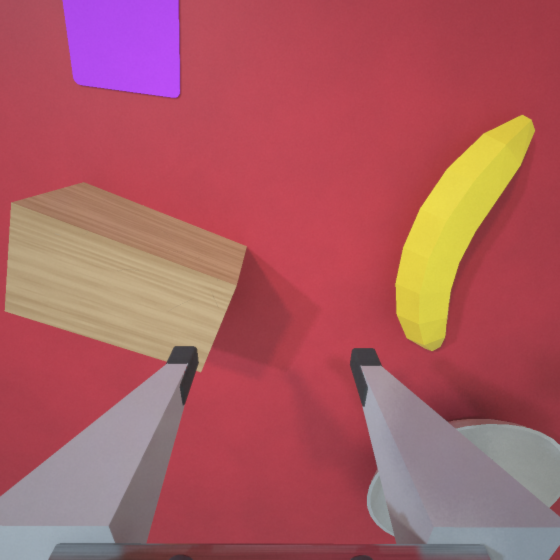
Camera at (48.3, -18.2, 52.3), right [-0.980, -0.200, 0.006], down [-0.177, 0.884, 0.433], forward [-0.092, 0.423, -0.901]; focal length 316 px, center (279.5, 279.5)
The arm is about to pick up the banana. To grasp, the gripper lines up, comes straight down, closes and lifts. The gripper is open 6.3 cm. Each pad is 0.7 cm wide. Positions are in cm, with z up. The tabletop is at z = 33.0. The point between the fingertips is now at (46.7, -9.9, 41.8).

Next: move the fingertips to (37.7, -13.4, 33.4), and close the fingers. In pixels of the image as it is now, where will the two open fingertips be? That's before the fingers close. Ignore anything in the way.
(376, 247) and (475, 249)

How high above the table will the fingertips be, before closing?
0.4 cm

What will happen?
It's held firmly, and lifts cleanly.

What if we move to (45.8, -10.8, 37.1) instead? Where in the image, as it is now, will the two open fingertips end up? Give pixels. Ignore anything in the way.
(237, 287) and (354, 289)

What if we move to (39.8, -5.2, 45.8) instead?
(347, 547) and (511, 547)
